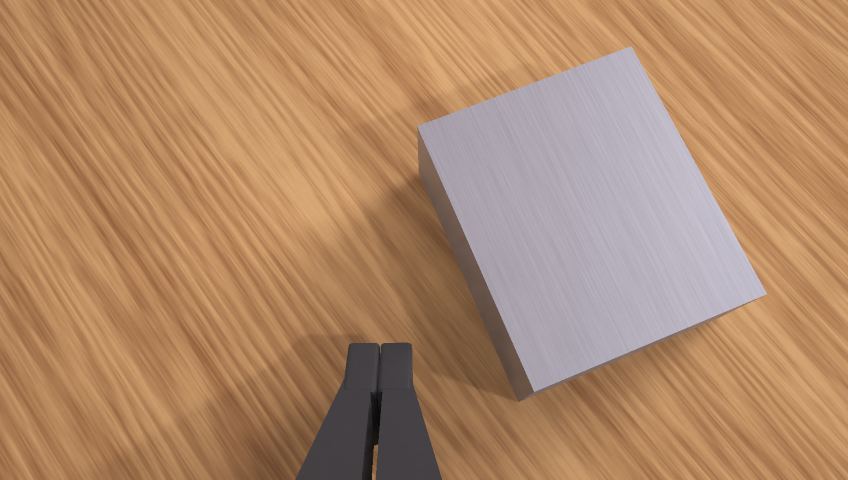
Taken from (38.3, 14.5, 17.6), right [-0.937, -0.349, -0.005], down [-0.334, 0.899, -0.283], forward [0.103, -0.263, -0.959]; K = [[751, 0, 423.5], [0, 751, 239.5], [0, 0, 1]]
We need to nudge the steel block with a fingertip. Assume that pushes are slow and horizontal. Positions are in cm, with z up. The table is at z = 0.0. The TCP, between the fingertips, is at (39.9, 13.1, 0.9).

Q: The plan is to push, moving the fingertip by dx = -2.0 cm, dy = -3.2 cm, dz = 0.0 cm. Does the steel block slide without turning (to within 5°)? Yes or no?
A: Yes
